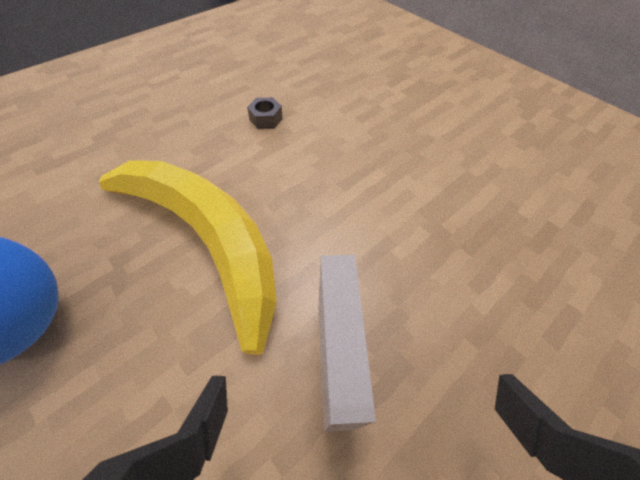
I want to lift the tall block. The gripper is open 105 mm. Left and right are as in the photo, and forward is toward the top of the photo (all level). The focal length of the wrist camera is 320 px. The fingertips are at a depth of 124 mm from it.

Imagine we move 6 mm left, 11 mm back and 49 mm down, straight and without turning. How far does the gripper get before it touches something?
About 43 mm

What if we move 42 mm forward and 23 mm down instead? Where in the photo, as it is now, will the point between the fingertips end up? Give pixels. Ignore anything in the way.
(351, 309)

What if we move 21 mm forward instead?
(359, 338)

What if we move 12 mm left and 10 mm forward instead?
(330, 366)

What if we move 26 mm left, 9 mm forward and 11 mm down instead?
(298, 373)
